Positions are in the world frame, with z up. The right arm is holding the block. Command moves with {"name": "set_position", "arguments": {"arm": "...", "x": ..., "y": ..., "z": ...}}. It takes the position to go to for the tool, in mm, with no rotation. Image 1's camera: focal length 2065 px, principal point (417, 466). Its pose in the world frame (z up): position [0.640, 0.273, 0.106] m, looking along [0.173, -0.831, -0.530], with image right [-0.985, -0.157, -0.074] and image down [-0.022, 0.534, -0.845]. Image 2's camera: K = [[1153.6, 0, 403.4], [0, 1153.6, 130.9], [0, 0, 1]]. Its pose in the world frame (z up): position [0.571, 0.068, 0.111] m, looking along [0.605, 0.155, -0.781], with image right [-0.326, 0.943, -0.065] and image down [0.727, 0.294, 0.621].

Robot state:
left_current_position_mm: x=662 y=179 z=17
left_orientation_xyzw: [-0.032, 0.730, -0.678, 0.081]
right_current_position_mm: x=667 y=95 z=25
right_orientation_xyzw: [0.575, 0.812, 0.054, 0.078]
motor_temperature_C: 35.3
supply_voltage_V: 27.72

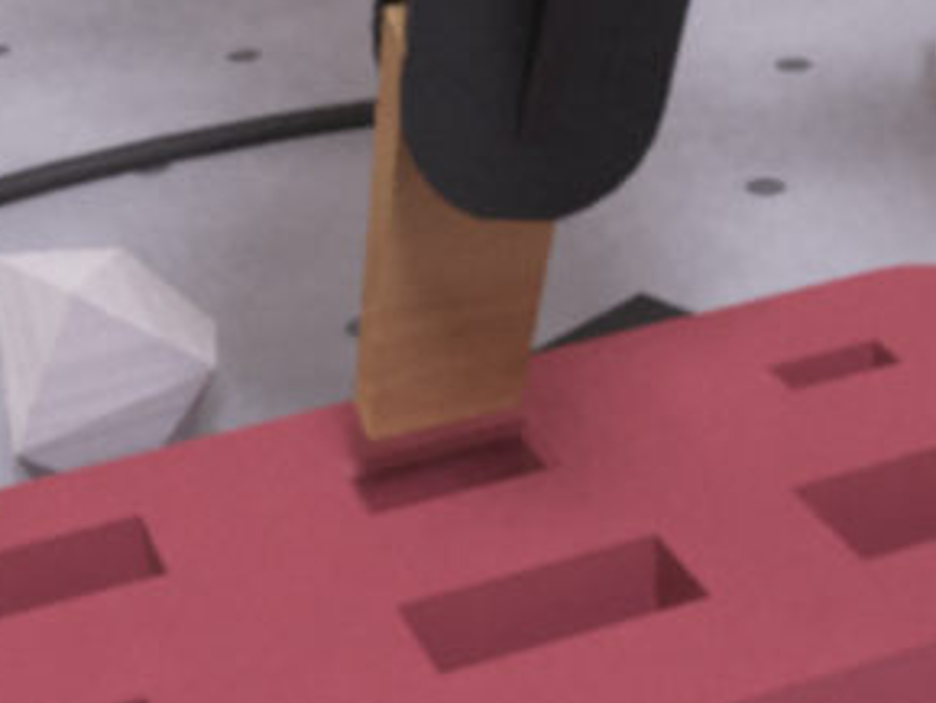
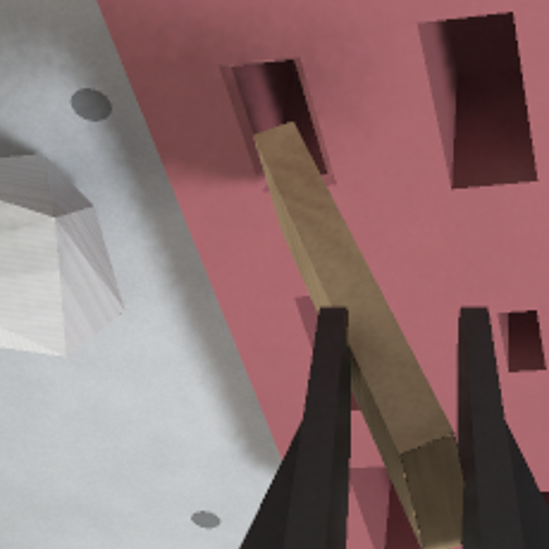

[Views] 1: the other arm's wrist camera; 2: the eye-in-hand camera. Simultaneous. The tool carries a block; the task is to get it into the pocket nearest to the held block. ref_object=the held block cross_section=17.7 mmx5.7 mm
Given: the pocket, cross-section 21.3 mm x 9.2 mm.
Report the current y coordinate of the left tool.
179
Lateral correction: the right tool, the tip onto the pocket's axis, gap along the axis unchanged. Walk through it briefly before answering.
Now at x=667 y=95 z=25
Move by x=0 y=-3 z=0
x: 667 + 0 = 667
y: 95 - 3 = 92
z: 25 + 0 = 25
=> {"name": "set_position", "arguments": {"arm": "right", "x": 667, "y": 92, "z": 25}}
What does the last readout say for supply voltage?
27.72 V
